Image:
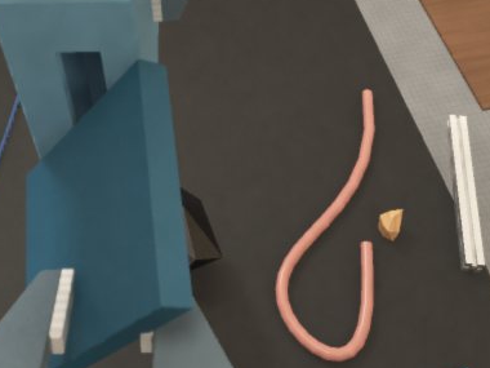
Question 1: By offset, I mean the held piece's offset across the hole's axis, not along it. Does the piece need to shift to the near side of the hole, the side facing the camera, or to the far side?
far
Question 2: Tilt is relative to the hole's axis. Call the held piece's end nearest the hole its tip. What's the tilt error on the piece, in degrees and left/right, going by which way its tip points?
6.2° left
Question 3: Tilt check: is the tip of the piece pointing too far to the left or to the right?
left
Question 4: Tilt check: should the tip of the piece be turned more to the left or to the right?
right
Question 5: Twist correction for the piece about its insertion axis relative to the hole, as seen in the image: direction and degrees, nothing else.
counterclockwise 32.4°
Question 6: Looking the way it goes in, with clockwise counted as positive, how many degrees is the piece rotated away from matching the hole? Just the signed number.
+32.4
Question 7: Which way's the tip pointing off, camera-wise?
Toward the camera.
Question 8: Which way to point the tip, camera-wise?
Away from the camera.
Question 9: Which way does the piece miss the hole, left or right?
left
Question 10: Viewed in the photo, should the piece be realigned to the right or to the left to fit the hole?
Right
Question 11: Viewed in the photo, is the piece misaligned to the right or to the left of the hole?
Left
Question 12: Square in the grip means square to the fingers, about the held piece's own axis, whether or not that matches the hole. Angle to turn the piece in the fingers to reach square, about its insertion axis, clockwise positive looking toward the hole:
-31.9°
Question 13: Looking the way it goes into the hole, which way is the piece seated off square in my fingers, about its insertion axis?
Clockwise
